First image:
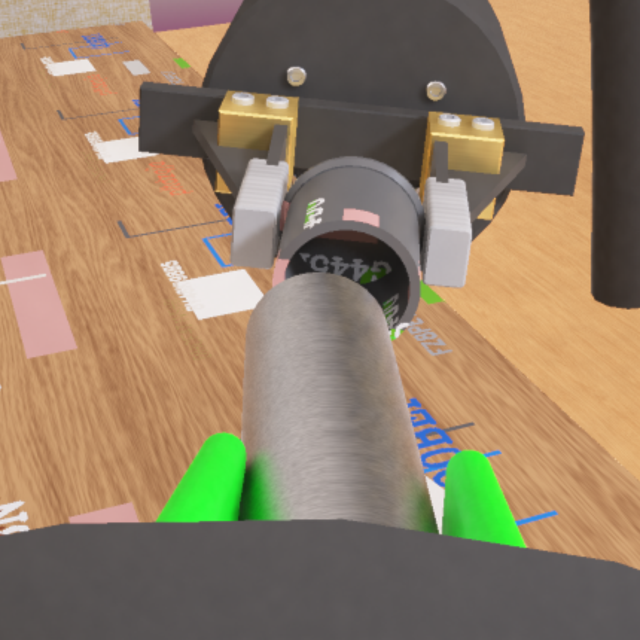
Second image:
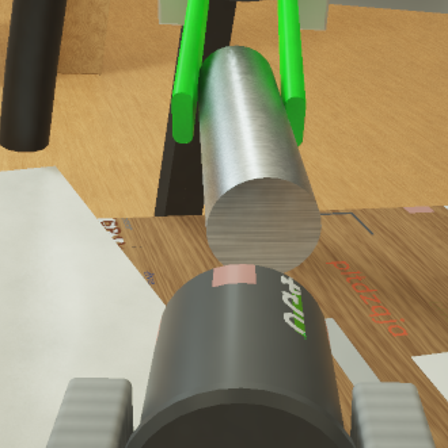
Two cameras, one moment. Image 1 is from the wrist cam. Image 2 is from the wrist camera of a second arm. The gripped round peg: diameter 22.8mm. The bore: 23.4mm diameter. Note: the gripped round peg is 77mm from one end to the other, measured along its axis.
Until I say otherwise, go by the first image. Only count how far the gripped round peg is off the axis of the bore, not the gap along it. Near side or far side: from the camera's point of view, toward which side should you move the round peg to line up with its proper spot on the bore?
Far side

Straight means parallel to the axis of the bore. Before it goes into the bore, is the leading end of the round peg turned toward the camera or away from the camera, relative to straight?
away

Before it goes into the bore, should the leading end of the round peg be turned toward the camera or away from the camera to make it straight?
toward

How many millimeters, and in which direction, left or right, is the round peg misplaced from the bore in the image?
3.9 mm, left

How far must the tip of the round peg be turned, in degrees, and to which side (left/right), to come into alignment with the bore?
5 degrees, right
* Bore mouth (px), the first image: (346, 289)
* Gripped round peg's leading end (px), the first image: (317, 339)
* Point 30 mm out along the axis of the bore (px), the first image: (338, 369)
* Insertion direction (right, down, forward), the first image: [0.02, -0.43, 0.90]
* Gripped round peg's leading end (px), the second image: (264, 228)
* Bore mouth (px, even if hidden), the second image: (242, 340)
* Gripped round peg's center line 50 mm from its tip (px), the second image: (242, 120)
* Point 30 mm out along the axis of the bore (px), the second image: (244, 247)
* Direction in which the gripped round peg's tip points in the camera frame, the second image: [0.07, 0.32, -0.94]
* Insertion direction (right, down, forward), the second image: [-0.02, 0.23, -0.97]
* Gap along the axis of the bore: 29.2 mm
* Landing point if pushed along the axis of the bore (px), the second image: (267, 316)
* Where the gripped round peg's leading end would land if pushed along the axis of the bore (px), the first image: (327, 264)
